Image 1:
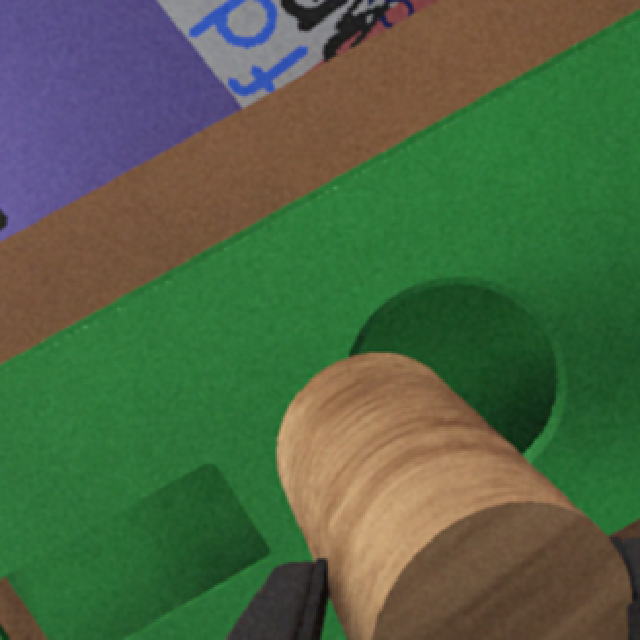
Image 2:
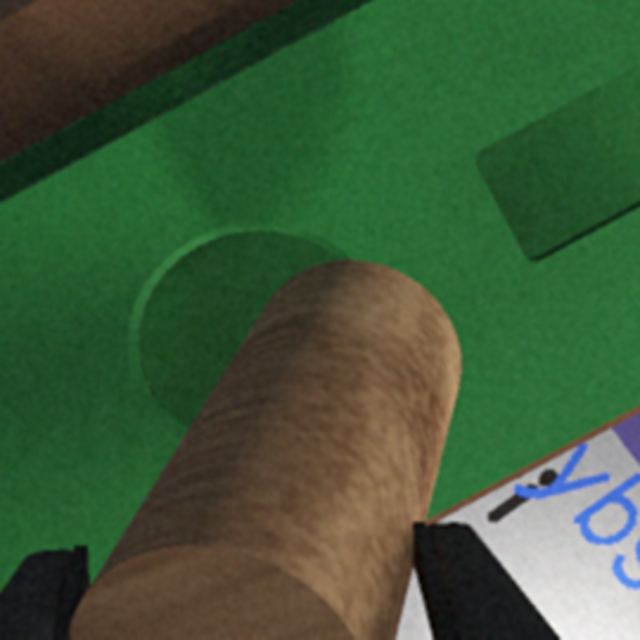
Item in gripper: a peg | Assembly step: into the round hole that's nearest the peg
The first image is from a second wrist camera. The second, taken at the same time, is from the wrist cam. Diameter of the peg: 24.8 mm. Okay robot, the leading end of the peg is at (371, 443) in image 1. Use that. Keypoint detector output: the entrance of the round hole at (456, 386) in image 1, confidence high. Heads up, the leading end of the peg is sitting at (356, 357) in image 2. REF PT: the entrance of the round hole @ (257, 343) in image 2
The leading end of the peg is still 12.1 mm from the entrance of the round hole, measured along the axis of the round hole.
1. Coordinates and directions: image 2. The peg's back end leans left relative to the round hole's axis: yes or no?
yes
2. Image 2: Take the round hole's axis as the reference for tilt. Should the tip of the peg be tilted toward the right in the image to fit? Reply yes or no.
no
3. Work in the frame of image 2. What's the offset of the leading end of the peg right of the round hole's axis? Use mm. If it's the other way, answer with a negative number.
12
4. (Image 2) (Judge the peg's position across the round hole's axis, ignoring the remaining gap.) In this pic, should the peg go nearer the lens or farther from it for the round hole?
Farther
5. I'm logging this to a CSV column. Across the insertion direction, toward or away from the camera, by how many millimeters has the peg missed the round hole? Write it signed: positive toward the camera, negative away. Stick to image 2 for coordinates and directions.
2
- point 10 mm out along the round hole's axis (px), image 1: (456, 408)
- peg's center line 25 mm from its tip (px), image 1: (419, 512)
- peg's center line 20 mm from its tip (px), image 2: (319, 446)
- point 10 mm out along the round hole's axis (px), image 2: (259, 380)
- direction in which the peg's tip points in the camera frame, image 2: [0.18, -0.25, 0.95]
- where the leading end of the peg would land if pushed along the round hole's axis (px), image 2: (347, 314)
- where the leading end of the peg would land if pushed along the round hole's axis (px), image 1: (377, 413)
